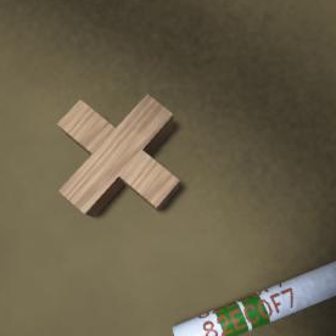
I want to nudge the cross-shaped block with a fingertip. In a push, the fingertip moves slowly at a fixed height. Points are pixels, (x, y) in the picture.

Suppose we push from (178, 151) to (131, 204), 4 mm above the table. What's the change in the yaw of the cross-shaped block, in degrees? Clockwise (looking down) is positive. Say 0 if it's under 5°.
40
